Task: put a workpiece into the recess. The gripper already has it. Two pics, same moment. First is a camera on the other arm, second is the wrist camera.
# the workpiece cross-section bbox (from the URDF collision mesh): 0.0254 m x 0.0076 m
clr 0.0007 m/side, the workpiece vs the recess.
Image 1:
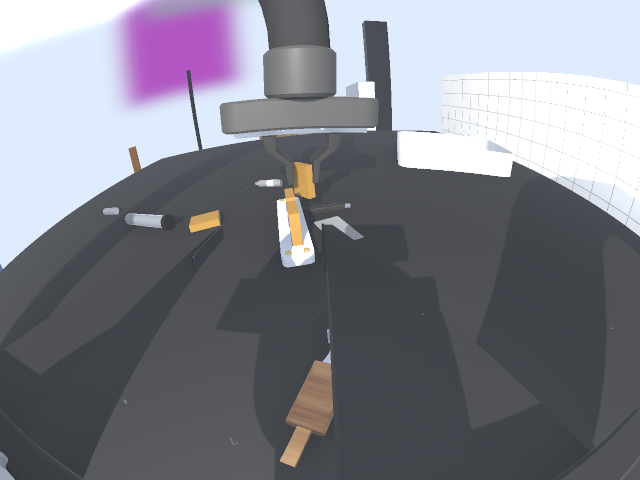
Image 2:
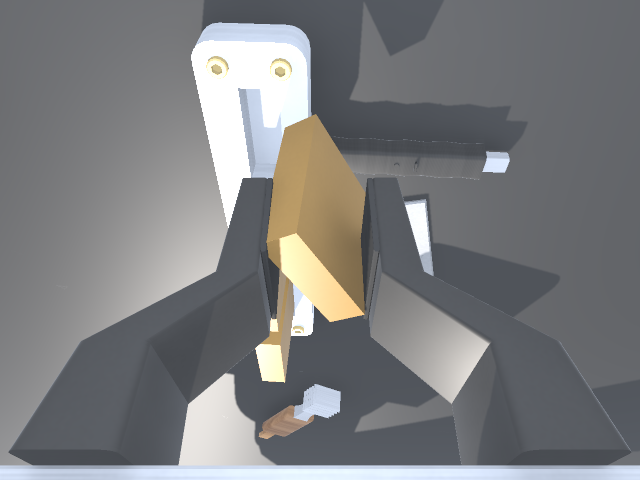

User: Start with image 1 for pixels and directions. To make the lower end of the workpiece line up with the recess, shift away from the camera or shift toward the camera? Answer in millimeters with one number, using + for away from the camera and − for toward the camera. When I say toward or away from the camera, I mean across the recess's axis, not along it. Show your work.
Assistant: Image 1: leading end at [304, 195], recess at [290, 206]
Image 2: leading end at [329, 164], recess at [263, 139]
Let g be the gap along the axis, d the offset away from image 1's camera, and s the offset to the right in image 1
s ≈ 16.2 mm
In image 1 it looks 8.8 mm out along the axis: 0.93 g + 0.38 d - 0.01 s = 8.8
In image 2 it looks 1.5 mm out along the axis: 0.61 g - 0.77 d - 0.18 s = 1.5
Solving: g = 9.1 mm, d = 1.4 mm
Answer: -1.4

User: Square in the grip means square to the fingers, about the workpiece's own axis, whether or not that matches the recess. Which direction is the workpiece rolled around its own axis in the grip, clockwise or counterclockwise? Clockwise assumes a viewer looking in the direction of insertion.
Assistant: counterclockwise

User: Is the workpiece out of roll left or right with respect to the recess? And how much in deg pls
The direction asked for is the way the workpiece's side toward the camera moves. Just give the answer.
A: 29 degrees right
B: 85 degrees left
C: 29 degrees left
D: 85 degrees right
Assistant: A

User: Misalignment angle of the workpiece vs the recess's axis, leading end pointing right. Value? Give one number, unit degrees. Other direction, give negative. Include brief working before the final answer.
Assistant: Leading end at [304, 195]
30 mm back along its center line: [301, 167]
If it were straight, that would be at [301, 166]
The difference has a component of 0.6 px left
At about 1.03 px/mm, that's 0.6 / 1.03 = 0.6 mm
Its tail end leans asin(0.6 / 30) = 1° that way, so its leading end points right
Answer: 1

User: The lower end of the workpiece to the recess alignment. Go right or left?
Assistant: left

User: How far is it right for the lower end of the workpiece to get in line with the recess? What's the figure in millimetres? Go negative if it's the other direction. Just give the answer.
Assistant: -16.2

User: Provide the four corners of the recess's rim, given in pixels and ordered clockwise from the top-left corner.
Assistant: [285, 202], [293, 200], [295, 210], [286, 211]

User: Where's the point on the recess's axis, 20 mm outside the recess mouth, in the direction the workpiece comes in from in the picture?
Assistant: [287, 187]

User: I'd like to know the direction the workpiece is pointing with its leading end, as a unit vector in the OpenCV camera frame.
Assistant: [0.10, 0.86, 0.51]

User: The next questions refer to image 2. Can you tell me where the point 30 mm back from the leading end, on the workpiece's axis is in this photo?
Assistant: [316, 269]

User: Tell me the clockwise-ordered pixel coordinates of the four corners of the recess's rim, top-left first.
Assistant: [237, 88], [278, 89], [285, 182], [251, 180]

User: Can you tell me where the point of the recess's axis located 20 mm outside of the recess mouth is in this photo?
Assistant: [249, 196]

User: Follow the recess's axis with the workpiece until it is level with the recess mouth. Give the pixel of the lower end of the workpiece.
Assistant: [331, 139]

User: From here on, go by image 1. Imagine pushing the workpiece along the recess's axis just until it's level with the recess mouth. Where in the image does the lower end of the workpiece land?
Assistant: [305, 203]

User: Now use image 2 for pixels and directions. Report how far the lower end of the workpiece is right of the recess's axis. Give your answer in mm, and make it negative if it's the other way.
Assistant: 15.9

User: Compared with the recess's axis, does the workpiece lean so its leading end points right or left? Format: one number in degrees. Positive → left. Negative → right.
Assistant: -1

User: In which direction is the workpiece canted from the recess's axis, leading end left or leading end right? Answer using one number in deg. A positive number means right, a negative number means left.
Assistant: 1
